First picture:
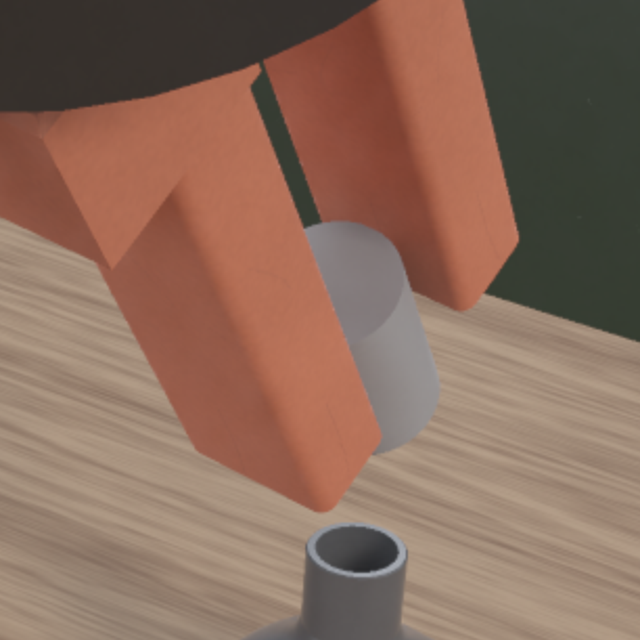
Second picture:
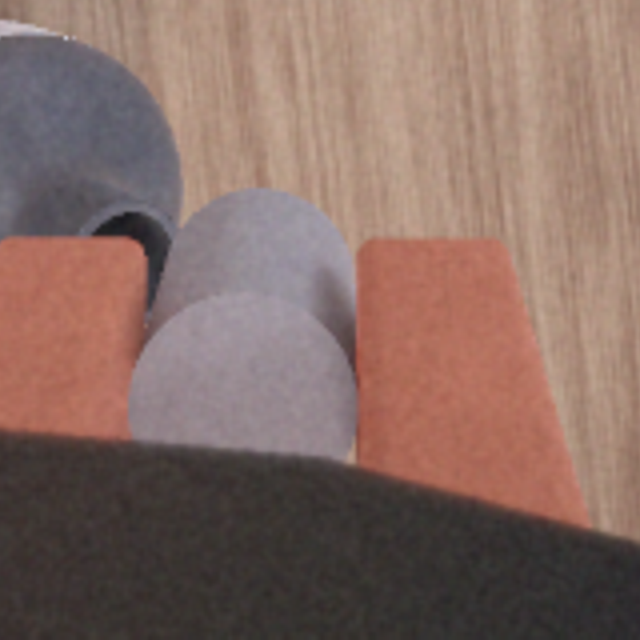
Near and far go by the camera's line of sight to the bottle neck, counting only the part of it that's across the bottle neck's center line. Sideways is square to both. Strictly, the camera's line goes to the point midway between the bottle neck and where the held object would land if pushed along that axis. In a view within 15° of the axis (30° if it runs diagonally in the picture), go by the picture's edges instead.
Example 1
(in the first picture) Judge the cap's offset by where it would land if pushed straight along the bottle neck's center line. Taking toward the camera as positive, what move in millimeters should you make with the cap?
4.8 mm
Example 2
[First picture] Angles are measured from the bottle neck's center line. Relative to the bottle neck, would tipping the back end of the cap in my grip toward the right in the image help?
Yes
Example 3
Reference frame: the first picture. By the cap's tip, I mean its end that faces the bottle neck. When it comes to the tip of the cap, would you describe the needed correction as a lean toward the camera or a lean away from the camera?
Toward
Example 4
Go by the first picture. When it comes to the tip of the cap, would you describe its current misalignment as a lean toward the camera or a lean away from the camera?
Away
